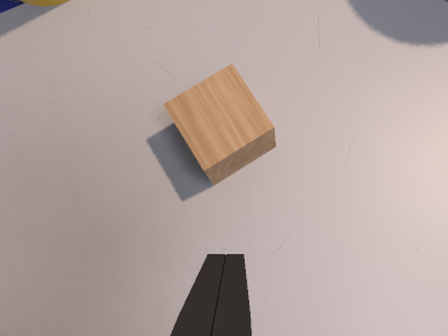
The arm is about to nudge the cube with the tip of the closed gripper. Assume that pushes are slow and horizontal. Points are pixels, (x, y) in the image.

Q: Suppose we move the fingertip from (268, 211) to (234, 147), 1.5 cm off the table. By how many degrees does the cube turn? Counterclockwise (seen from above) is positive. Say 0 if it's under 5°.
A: 0
